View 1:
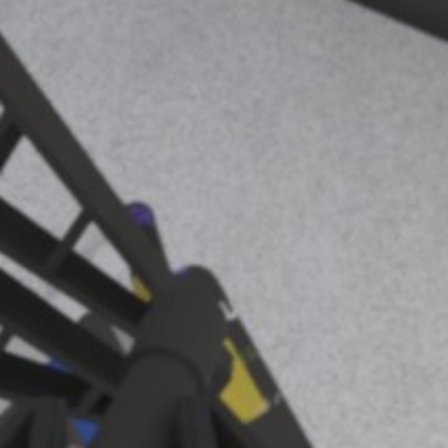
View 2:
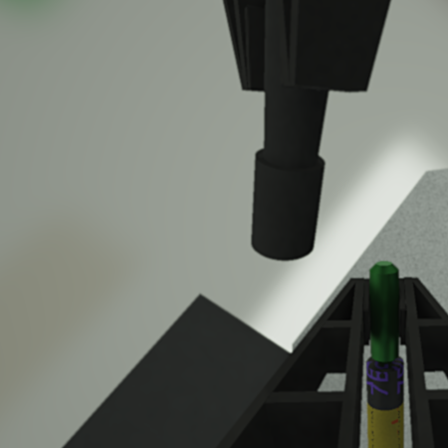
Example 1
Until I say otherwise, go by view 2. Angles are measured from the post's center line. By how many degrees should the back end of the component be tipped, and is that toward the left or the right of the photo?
9°, toward the left.
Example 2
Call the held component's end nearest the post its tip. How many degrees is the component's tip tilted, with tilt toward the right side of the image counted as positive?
-9°
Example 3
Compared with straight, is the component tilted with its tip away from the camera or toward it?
It's tilted with its tip away from the camera.
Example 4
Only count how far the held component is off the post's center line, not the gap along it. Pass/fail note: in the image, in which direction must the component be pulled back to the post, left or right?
Right
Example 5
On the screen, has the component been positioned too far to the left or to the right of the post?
It has been positioned too far to the left.
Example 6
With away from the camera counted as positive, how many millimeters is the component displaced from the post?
-15 mm
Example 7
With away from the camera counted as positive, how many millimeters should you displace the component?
15 mm
